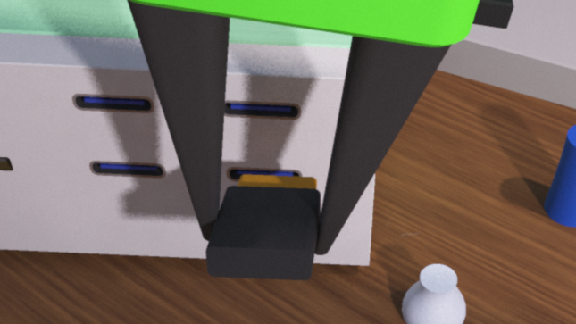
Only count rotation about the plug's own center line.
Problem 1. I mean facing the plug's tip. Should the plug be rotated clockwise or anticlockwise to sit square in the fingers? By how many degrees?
Anticlockwise, 8°
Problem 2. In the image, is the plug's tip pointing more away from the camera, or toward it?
Away
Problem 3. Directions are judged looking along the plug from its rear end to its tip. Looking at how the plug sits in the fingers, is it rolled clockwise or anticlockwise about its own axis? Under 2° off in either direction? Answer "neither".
Anticlockwise
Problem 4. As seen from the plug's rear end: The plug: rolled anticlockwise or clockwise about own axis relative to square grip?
Anticlockwise
